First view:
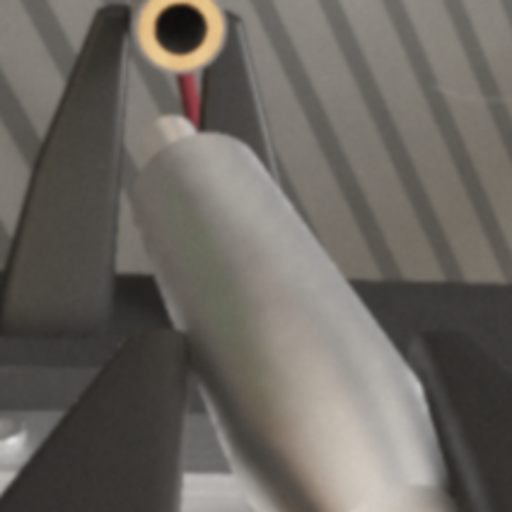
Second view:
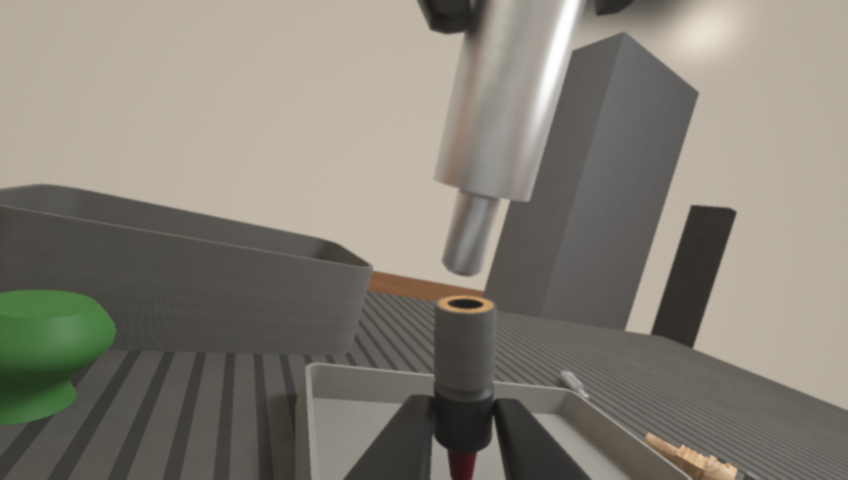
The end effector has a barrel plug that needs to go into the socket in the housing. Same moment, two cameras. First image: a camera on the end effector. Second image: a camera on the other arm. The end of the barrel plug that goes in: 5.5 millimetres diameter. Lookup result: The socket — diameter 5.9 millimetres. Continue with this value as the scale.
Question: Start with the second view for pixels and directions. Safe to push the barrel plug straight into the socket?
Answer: Not yet. Tilt the barrel plug's rear end 12° to the left and 7° further from the camera, pivoting on its tip. Move the barrel plug 1 mm to the right and 10 mm further from the camera. Then guide it straight in.
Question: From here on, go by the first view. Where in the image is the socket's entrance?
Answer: [180, 28]
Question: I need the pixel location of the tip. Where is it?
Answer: [166, 137]
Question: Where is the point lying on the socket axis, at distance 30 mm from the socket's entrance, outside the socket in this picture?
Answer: [212, 120]
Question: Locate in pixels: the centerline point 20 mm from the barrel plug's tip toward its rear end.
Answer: [231, 256]
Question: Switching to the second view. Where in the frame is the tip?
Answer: [460, 270]
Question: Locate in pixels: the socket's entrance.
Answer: [465, 303]
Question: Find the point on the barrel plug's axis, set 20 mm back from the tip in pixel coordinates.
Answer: [499, 114]
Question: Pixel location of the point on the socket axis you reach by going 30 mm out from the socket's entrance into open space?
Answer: [469, 110]
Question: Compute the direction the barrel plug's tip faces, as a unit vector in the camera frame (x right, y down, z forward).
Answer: [-0.20, 0.95, 0.25]
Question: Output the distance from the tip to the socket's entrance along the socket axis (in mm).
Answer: 7
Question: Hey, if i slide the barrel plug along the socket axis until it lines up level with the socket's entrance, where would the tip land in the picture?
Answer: [459, 324]
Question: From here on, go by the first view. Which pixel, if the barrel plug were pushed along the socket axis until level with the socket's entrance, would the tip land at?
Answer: [162, 114]
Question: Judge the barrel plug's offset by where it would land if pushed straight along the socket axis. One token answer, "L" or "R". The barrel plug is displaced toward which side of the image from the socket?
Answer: L
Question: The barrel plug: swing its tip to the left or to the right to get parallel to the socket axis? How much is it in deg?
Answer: 9° right
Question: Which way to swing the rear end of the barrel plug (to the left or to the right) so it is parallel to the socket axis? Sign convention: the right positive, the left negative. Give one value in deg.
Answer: -9
